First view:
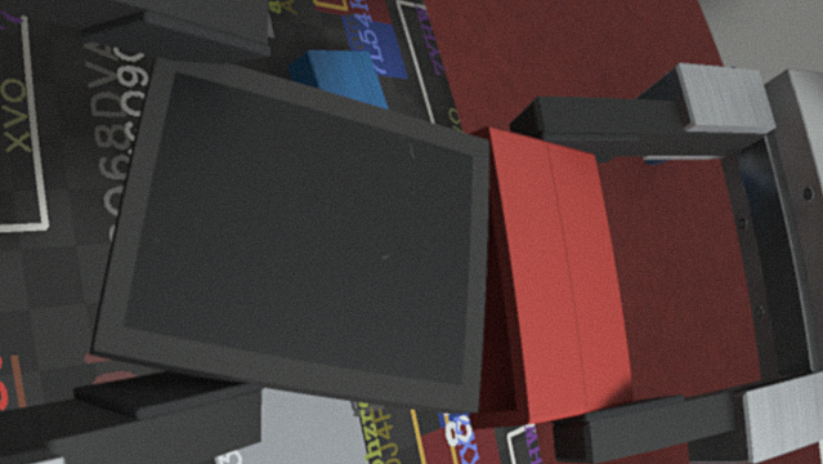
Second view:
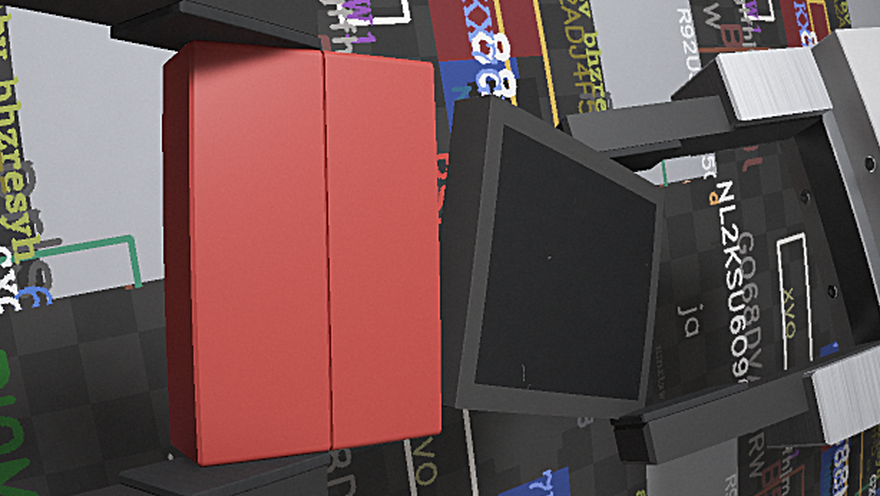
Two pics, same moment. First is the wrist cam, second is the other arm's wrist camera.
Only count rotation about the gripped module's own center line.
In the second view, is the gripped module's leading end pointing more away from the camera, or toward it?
Toward
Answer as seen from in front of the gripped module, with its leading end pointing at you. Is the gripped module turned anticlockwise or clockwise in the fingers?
Clockwise
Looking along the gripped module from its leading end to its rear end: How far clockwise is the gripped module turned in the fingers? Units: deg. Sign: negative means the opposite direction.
16.9
